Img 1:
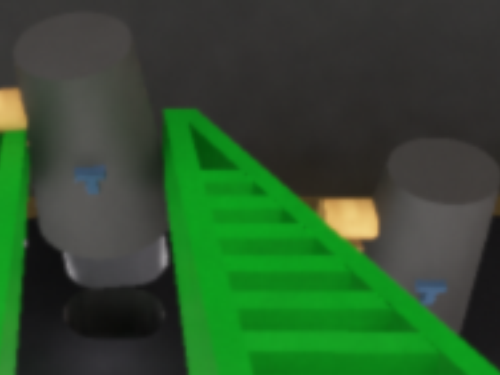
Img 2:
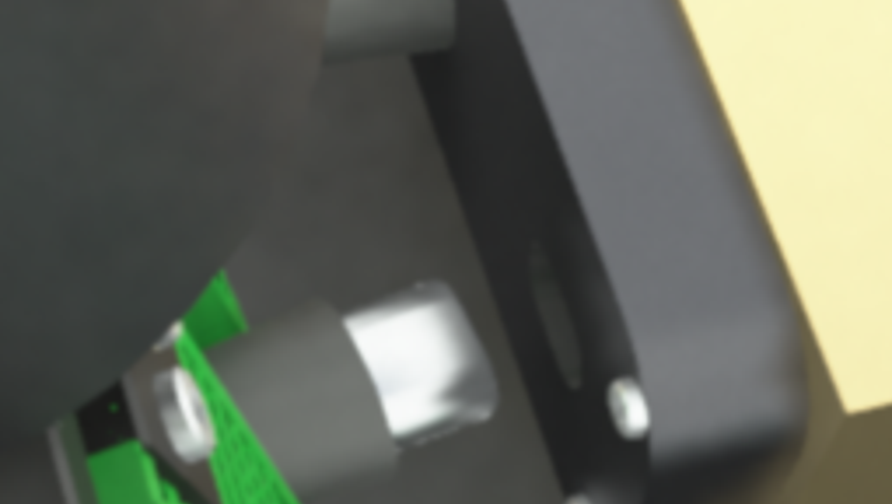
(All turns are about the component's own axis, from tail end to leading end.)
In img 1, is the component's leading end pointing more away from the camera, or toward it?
Away

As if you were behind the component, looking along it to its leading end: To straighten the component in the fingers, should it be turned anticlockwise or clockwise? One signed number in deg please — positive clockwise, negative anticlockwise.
0

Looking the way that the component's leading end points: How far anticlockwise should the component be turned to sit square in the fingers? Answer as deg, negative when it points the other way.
0
